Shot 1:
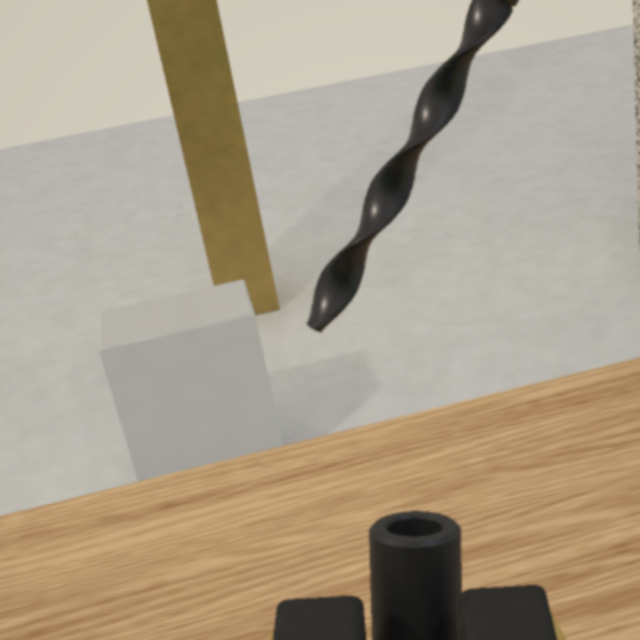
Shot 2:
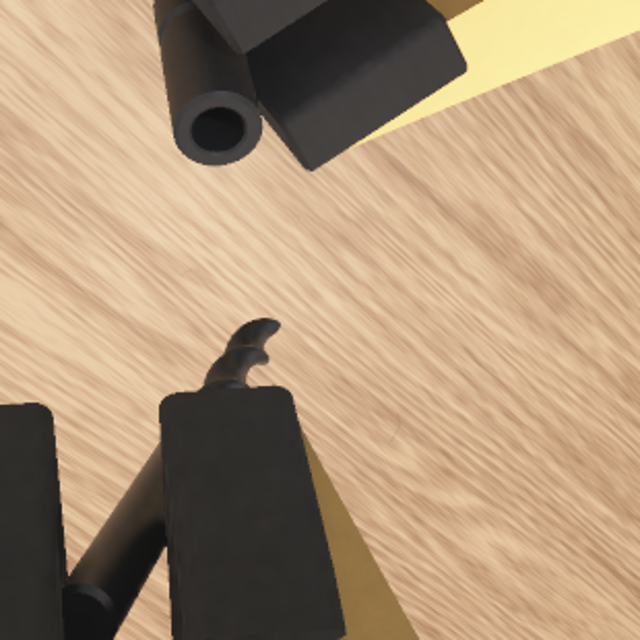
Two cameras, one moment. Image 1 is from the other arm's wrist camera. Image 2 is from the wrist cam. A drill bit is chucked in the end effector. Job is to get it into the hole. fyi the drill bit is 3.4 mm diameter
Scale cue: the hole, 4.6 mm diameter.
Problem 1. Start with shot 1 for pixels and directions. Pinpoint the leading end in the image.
(314, 327)

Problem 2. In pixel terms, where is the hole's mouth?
(414, 525)

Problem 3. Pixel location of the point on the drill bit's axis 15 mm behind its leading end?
(402, 167)

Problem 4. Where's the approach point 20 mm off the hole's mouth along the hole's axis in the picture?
(410, 288)

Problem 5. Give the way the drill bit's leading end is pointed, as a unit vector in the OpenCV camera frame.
[-0.49, 0.87, 0.10]

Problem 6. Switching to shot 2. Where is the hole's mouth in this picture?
(218, 131)

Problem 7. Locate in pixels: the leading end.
(261, 331)

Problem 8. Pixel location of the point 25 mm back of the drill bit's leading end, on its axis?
(201, 427)

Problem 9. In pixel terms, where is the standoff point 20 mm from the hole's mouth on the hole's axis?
(248, 278)

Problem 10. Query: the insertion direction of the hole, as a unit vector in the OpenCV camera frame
[-0.02, -0.49, 0.87]

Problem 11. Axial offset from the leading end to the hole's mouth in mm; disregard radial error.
16.6 mm

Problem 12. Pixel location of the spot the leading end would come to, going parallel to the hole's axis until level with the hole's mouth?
(235, 206)

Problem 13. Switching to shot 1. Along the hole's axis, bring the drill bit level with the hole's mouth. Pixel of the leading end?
(321, 518)

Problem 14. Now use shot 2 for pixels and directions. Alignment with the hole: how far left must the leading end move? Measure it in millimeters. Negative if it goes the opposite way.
0.2

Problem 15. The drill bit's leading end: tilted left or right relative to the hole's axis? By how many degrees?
12° right

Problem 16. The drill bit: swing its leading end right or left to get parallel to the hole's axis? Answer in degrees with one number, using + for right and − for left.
-12

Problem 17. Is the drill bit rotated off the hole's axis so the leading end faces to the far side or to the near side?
Far side

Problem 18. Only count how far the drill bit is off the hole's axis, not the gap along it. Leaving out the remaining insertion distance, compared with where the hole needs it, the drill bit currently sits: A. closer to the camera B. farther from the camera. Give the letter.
B

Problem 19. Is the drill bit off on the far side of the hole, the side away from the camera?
Yes
